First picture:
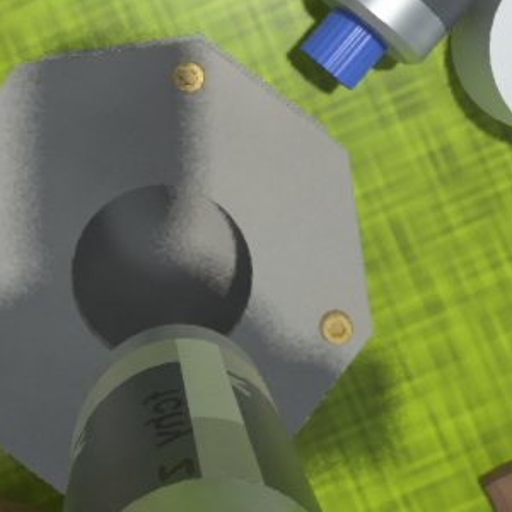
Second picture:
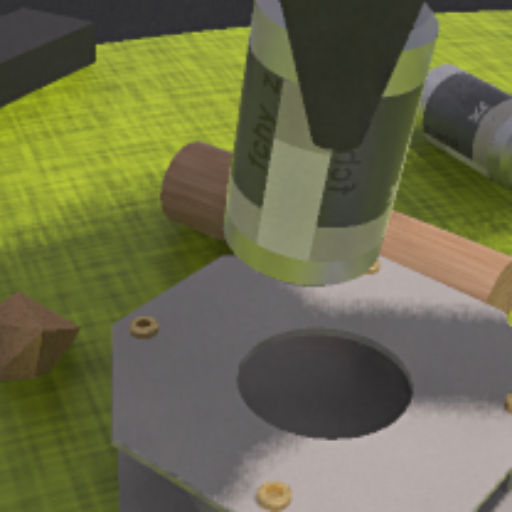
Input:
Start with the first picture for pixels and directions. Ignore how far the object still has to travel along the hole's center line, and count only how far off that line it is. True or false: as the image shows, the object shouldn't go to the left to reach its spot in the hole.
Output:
False

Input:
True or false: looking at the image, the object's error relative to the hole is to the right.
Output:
True

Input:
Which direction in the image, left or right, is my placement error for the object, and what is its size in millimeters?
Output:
Right, 4.7 mm

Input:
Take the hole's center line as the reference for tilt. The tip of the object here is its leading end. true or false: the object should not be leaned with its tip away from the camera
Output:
true

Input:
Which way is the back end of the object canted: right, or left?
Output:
It's canted right.

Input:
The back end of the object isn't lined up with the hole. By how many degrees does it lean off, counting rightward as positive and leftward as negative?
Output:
+6°

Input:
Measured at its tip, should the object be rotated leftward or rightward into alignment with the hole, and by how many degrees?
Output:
Rightward, 6°

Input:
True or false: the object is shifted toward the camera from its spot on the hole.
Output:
False

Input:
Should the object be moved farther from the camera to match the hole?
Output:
No
